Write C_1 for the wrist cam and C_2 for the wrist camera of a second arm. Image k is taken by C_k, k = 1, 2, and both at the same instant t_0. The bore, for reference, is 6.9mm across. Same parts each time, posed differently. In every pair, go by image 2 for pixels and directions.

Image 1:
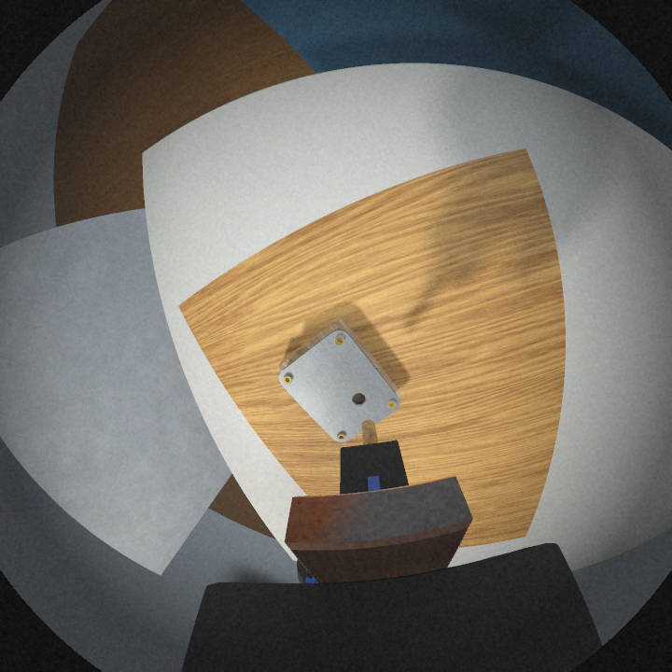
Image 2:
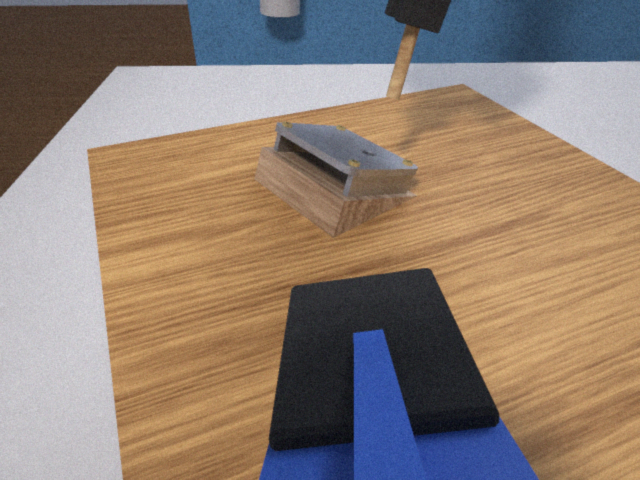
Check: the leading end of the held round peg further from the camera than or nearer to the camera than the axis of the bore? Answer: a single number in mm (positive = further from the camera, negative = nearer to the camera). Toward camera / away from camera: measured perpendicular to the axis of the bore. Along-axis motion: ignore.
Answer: +1
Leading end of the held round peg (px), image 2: [392, 97]
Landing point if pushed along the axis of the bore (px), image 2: [374, 154]
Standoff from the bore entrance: 27 mm

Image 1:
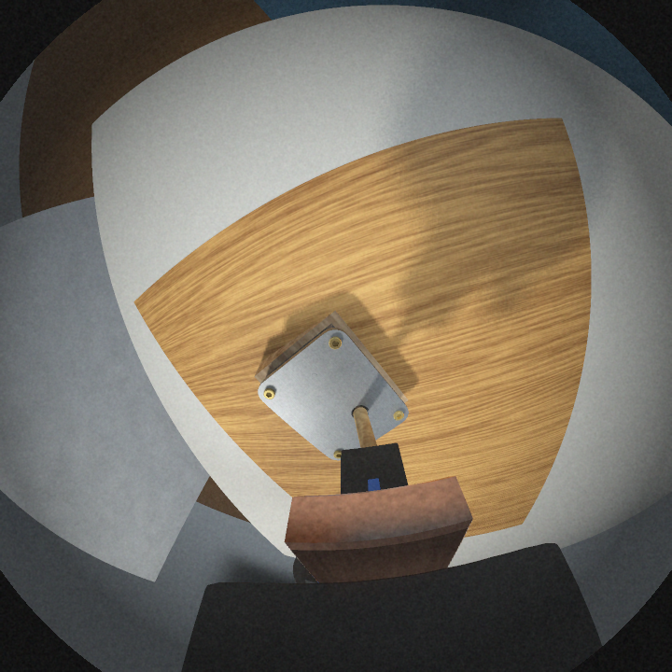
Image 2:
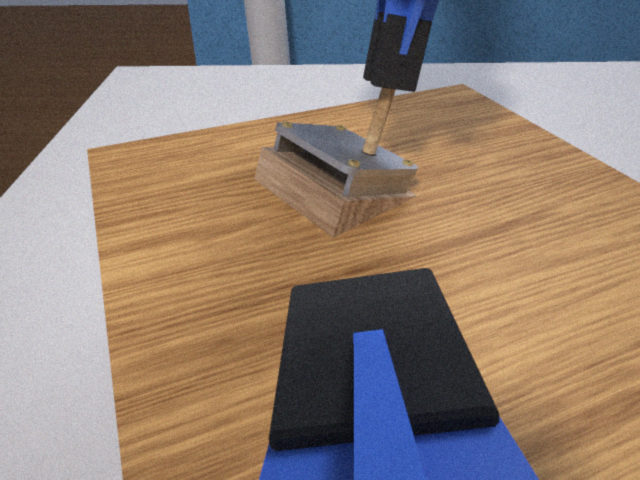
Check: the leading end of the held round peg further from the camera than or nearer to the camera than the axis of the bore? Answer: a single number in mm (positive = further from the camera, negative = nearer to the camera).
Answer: 0
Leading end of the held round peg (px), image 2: [368, 152]
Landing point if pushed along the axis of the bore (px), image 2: [368, 152]
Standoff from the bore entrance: 0 mm
